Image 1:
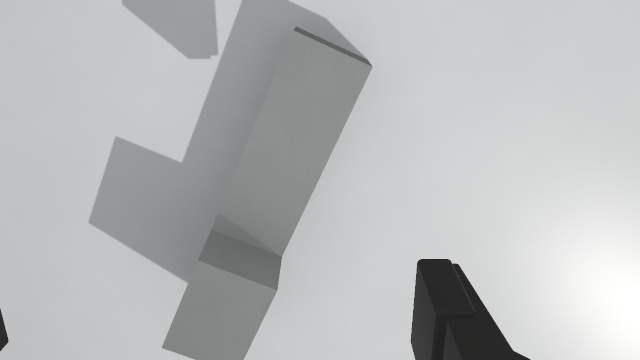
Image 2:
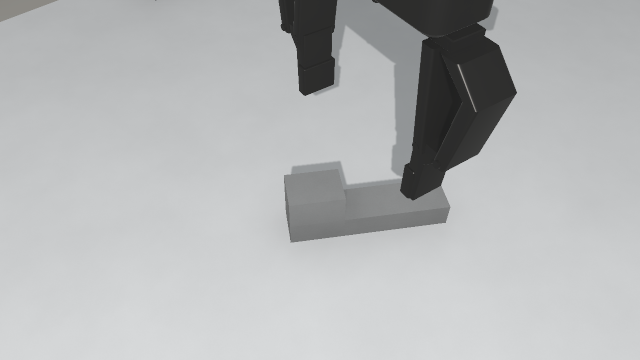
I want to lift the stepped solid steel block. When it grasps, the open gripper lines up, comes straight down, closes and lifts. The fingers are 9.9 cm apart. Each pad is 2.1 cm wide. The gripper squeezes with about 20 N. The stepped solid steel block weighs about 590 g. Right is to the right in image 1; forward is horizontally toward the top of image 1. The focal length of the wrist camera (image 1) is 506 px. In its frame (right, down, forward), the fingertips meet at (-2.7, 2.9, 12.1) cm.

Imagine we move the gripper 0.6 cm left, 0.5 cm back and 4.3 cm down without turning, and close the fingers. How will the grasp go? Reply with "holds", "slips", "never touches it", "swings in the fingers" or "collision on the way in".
slips
